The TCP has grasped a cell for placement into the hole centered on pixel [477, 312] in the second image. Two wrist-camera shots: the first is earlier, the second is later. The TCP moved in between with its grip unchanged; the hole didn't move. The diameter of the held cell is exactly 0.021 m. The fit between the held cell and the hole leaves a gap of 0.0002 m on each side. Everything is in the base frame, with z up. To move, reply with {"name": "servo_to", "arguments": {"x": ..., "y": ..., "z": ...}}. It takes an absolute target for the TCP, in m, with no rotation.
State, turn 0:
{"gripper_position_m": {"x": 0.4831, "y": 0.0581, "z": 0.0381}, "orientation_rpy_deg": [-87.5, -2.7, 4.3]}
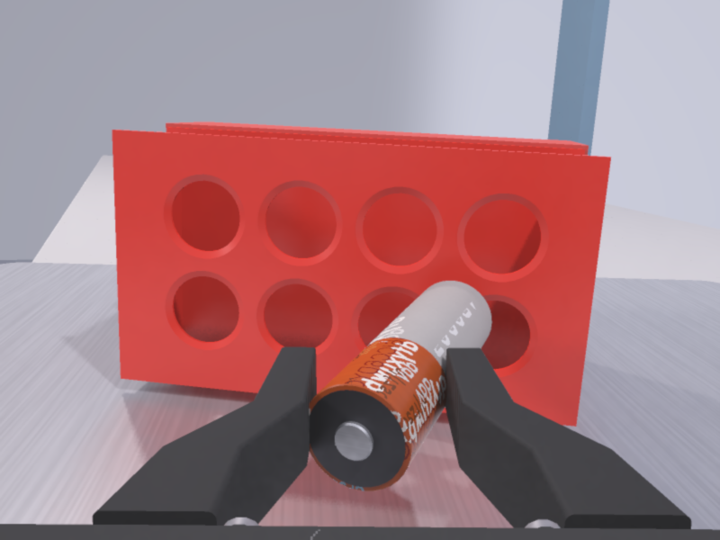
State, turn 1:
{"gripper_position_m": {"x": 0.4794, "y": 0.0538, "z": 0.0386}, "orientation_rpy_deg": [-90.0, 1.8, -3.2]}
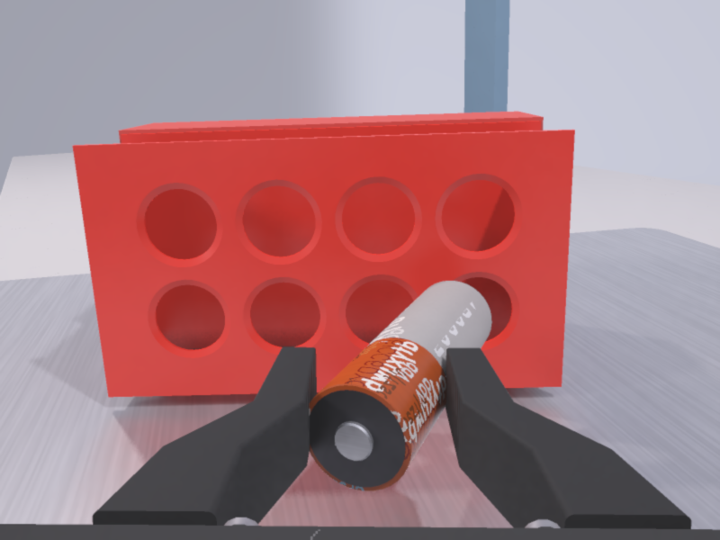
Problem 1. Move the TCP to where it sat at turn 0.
{"name": "servo_to", "arguments": {"x": 0.4831, "y": 0.0581, "z": 0.0381}}
